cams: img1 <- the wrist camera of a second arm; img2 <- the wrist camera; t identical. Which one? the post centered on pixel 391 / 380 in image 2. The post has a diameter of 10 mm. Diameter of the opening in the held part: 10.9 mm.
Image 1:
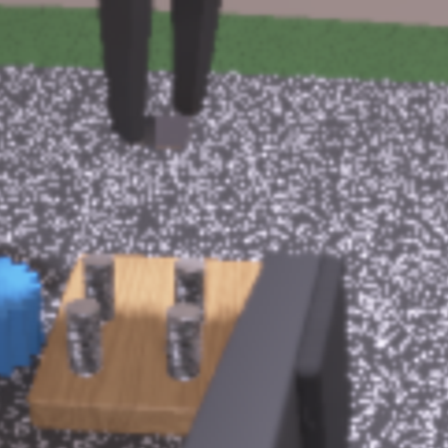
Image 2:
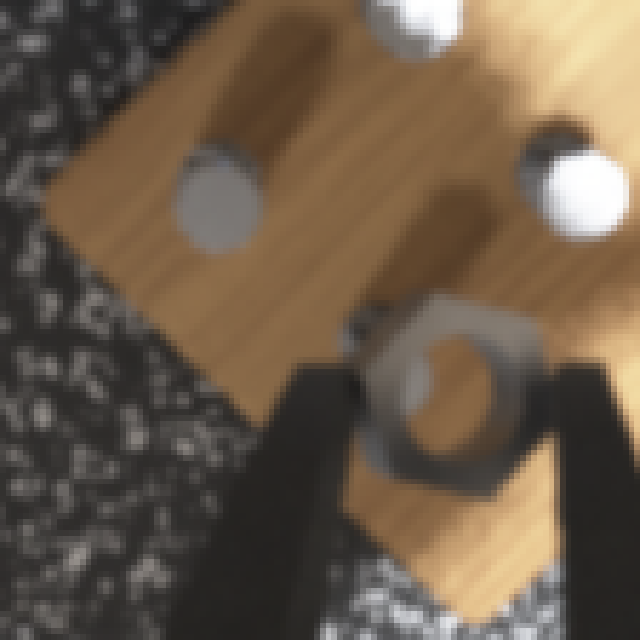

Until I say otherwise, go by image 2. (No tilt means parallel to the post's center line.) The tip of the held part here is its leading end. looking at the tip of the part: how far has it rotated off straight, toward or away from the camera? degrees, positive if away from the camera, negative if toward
+7°

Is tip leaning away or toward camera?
away

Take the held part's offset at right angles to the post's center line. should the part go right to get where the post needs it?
no

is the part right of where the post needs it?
yes

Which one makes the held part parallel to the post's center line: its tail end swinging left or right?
left

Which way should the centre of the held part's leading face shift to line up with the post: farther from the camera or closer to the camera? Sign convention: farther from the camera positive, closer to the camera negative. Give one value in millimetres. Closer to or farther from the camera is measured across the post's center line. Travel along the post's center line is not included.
10.5

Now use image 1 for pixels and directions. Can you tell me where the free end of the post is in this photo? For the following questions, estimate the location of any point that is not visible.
(183, 310)

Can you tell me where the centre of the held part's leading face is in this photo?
(158, 147)

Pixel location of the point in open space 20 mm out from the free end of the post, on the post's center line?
(184, 242)

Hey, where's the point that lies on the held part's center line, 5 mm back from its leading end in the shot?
(158, 127)

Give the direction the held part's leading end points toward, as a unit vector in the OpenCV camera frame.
[-0.06, 1.00, 0.07]

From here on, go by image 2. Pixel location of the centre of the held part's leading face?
(434, 390)

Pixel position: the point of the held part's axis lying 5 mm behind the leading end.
(451, 395)

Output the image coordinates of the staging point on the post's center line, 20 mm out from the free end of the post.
(408, 433)

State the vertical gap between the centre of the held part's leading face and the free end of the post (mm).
42.8 mm

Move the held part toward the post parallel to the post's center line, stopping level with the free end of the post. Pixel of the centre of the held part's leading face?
(391, 285)

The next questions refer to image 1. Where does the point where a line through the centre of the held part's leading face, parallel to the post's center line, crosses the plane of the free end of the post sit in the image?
(156, 296)
